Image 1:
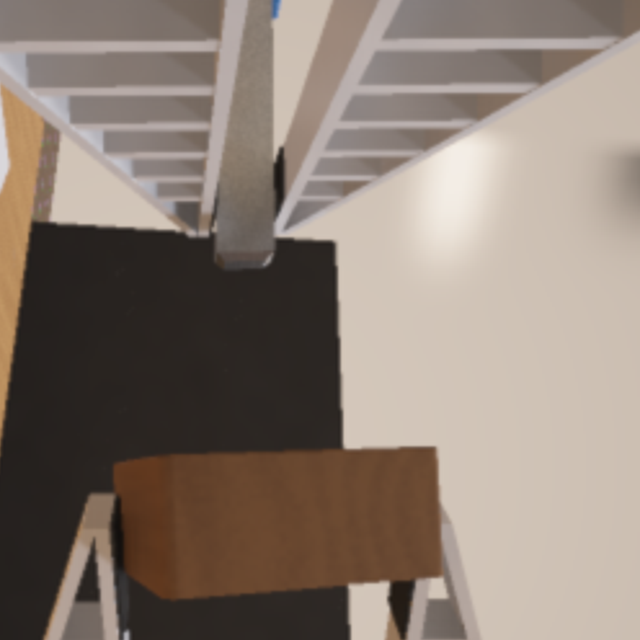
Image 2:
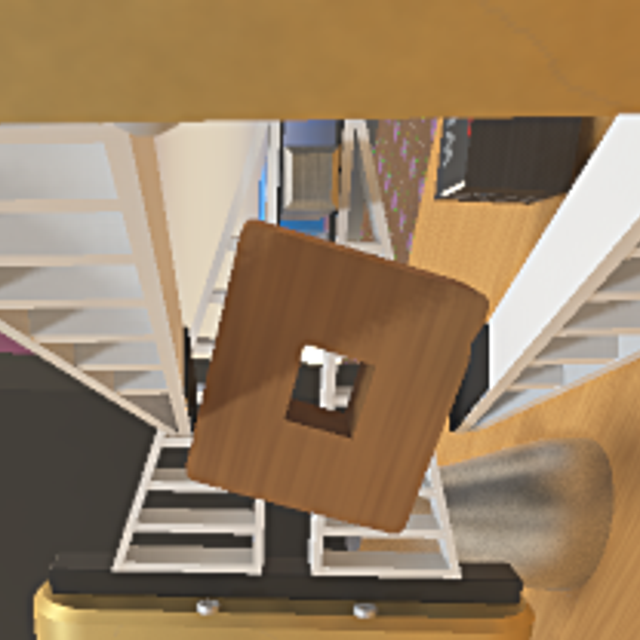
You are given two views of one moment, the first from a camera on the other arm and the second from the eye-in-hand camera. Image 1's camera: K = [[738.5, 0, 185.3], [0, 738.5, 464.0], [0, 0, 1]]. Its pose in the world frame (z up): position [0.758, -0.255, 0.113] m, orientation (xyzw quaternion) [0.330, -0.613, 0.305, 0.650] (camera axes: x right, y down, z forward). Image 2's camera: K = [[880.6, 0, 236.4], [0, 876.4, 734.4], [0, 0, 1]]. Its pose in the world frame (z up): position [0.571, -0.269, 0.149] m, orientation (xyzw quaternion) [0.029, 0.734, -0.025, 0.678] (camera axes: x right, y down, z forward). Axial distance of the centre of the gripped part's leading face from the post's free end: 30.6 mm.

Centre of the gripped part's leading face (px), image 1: x=256, y=455
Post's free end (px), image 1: x=244, y=265
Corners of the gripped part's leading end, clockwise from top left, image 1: x=111, y=463, x=159, y=455, x=443, y=445, x=320, y=456
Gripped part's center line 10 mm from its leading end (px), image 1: x=260, y=530
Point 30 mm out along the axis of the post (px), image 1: x=246, y=442
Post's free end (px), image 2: x=312, y=177
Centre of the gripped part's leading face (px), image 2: x=323, y=371
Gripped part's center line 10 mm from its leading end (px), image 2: x=327, y=385
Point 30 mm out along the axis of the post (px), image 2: x=327, y=158
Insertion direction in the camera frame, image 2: [0.00, -0.47, 0.88]
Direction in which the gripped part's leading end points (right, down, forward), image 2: [0.03, -0.55, 0.84]
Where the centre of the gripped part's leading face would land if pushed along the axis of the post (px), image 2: x=309, y=354
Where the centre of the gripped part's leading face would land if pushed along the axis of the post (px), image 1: x=254, y=223
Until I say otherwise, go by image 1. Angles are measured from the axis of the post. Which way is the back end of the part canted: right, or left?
It's canted right.
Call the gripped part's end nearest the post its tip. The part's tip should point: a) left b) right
b
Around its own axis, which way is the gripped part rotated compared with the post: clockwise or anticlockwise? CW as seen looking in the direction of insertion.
Clockwise
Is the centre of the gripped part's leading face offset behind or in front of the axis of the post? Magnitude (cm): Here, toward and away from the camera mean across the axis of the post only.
In front, 2.77 cm
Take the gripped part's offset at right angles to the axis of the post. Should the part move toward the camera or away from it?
away
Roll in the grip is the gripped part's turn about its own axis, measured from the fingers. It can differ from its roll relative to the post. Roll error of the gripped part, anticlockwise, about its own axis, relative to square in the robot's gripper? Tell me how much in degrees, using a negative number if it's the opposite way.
-15
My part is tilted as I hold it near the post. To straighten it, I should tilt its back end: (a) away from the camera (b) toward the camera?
a
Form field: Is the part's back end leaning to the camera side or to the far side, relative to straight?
The back end leans 5° to the camera side.
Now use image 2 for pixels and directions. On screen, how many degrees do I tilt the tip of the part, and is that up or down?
5°, down
